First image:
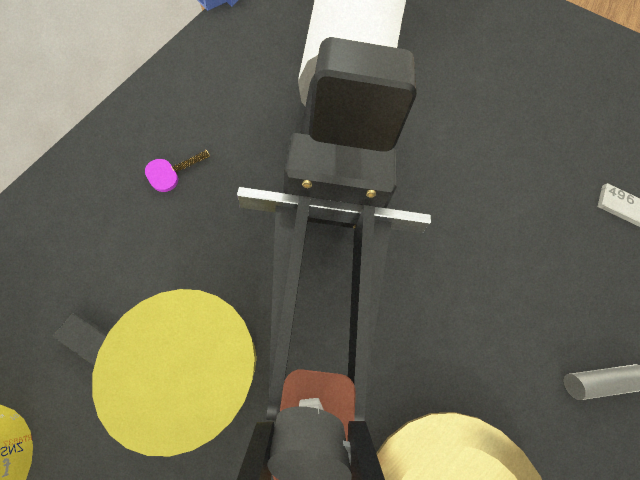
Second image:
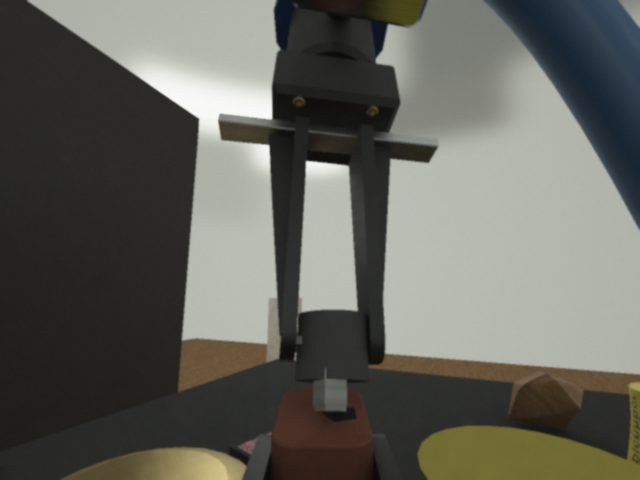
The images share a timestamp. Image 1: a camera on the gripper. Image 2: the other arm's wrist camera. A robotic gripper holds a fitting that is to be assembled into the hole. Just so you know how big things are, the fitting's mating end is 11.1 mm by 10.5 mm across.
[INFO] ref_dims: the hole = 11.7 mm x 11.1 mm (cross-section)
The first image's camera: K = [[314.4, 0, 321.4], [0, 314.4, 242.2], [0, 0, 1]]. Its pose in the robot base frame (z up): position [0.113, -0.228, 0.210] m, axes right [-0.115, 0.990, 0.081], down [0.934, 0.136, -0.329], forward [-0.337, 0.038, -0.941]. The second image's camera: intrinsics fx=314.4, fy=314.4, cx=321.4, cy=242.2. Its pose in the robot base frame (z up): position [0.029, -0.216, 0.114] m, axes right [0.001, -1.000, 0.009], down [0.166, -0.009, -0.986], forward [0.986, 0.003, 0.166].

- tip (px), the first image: (310, 409)
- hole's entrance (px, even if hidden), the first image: (301, 421)
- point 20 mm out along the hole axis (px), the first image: (304, 427)
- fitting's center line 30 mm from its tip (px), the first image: (309, 470)
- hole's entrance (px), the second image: (339, 413)
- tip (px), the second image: (331, 411)
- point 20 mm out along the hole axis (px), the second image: (339, 348)
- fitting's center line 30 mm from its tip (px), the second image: (331, 314)
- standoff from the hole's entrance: 2.6 mm
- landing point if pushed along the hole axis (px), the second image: (331, 419)
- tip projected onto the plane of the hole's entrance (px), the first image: (310, 408)
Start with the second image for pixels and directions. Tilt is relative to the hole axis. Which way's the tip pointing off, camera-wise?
Toward the camera.
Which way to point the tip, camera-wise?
Away from the camera.
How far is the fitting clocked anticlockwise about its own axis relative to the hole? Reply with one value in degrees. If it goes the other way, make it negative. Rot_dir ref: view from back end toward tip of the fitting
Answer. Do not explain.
-4
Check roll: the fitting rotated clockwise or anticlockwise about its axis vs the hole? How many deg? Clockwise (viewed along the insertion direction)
clockwise, 4°
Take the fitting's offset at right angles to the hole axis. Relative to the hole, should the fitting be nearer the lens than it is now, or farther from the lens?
Farther
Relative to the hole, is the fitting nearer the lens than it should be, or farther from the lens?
Nearer
